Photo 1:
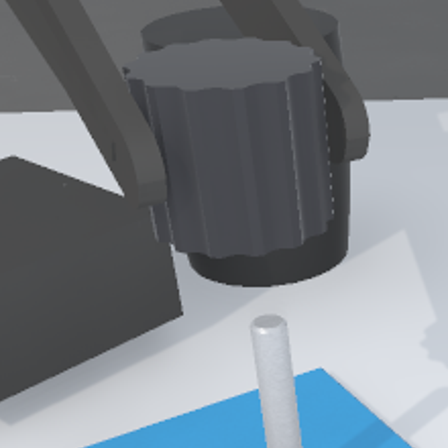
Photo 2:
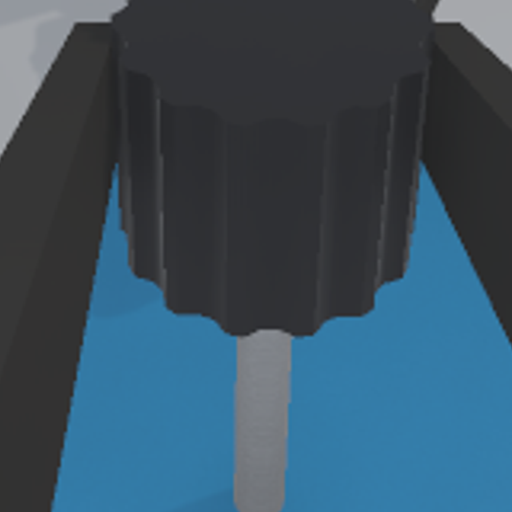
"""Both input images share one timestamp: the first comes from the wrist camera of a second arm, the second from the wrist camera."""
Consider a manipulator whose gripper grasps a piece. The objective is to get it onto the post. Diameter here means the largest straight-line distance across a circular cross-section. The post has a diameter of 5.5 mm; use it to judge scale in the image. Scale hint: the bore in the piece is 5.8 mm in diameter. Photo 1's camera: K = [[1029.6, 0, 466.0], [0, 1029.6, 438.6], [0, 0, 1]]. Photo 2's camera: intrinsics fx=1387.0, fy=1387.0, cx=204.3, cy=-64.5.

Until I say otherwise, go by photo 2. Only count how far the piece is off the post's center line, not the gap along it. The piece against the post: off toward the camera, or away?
toward the camera
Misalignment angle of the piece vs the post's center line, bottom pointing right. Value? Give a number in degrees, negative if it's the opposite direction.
0
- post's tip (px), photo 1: [267, 321]
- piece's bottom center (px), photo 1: [244, 220]
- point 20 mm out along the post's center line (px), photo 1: [250, 191]
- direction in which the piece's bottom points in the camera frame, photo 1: [0.00, 0.82, 0.57]
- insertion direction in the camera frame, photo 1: [0.01, 0.82, 0.57]
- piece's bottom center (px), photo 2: [266, 224]
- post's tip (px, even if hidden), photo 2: [266, 287]
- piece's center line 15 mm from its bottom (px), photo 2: [270, 91]
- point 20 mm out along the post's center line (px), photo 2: [271, 129]
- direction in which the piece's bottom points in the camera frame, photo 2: [0.00, 0.84, 0.54]
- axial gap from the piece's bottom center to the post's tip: 14 mm
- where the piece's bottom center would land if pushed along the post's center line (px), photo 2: [263, 332]
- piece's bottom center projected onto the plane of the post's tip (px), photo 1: [256, 306]
